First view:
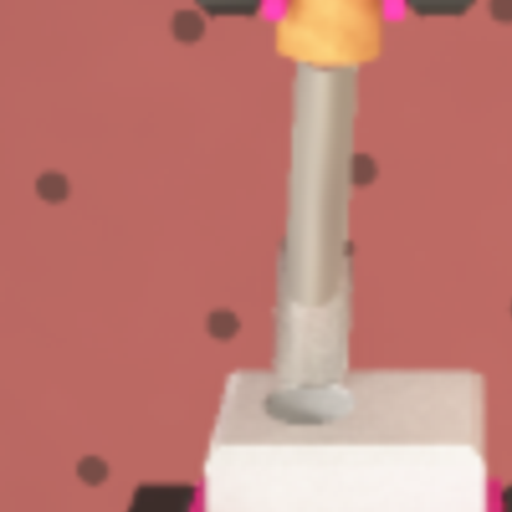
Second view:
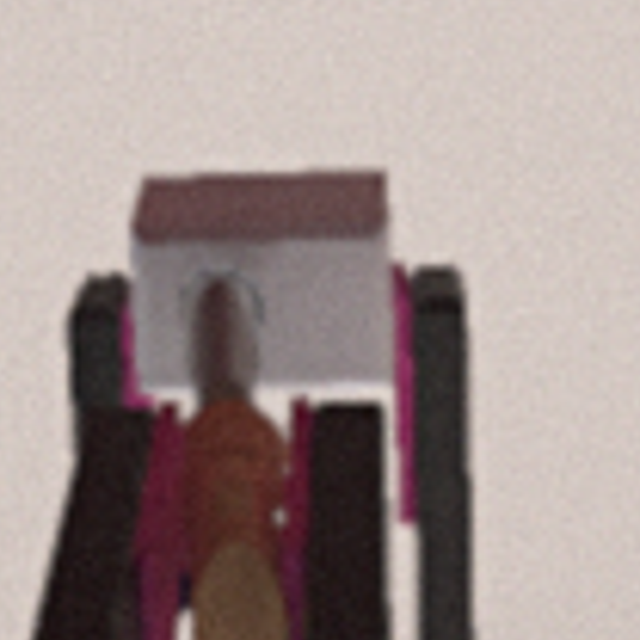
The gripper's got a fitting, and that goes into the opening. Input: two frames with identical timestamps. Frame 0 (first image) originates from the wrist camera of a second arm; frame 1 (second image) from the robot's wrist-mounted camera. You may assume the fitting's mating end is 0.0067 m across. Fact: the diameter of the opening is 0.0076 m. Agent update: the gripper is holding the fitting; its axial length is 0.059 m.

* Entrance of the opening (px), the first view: (309, 403)
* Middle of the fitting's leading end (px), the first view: (309, 374)
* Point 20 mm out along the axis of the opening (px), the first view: (302, 195)
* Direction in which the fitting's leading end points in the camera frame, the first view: [-0.08, 0.93, 0.35]
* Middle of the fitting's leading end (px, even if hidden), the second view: (218, 305)
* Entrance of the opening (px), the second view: (220, 309)
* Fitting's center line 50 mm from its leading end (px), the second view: (236, 573)
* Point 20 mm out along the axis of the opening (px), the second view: (207, 400)
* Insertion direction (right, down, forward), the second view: [0.01, -0.28, 0.96]
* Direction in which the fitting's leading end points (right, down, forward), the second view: [-0.07, -0.27, 0.96]
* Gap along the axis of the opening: 2 mm
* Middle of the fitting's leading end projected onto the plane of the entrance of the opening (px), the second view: (219, 296)
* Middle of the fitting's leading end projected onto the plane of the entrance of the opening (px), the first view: (309, 396)
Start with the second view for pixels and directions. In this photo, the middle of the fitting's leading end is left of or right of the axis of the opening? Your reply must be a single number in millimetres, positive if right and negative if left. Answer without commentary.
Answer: 0
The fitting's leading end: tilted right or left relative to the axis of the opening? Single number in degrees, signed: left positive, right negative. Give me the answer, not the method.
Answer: 5
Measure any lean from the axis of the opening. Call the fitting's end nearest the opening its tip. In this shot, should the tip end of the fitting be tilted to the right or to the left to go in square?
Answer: It should be tilted to the right.
